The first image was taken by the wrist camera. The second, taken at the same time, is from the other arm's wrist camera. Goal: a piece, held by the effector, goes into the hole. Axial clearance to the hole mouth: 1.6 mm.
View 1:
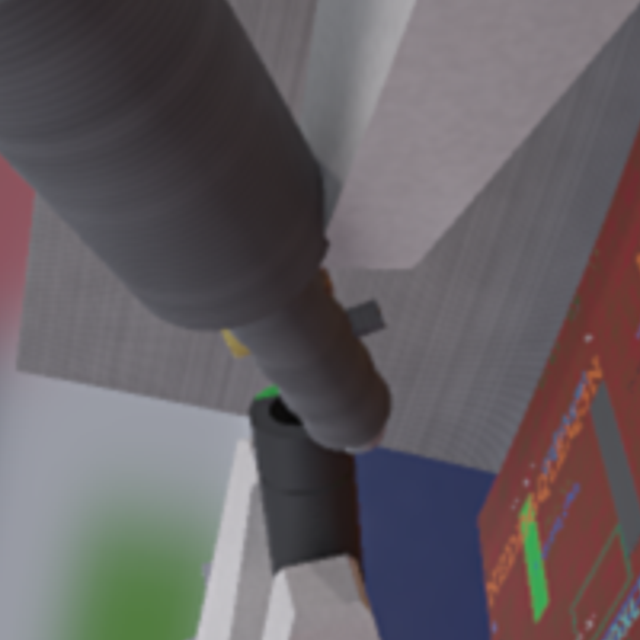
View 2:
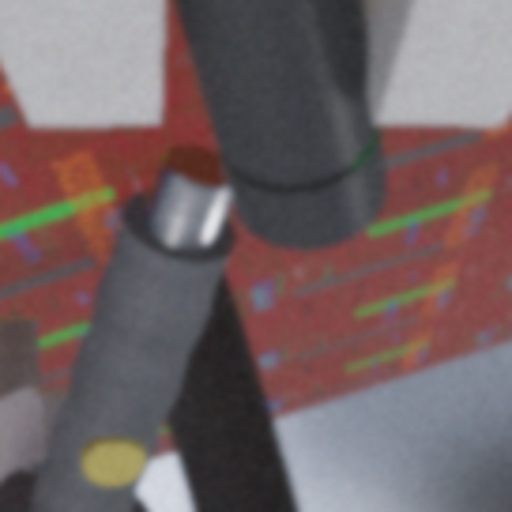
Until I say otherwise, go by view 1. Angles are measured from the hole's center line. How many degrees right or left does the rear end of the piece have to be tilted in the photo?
13° right.
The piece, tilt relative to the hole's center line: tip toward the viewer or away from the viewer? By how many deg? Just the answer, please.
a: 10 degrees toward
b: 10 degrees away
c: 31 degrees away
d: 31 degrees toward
c
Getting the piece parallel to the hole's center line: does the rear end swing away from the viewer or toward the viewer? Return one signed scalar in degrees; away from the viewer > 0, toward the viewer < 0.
+31
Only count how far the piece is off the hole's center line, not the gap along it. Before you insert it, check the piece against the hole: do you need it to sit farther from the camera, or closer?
Farther
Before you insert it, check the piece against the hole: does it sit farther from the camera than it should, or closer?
Closer
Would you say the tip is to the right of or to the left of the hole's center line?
right
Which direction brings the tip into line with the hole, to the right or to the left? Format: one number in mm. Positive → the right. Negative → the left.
-5.2
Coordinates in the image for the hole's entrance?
(299, 407)
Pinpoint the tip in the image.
(360, 426)
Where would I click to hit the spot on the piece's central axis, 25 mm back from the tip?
(272, 295)
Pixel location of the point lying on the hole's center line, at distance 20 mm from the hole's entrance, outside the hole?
(272, 209)
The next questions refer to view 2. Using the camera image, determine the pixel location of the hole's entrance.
(310, 186)
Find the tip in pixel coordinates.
(200, 165)
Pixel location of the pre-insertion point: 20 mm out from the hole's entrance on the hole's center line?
(343, 352)
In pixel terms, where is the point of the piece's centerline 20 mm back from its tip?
(120, 393)
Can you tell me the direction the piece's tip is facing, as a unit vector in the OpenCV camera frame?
[0.26, -0.66, -0.70]
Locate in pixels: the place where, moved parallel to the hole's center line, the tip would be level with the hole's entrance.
(195, 150)
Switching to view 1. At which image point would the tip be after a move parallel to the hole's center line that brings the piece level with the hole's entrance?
(361, 441)
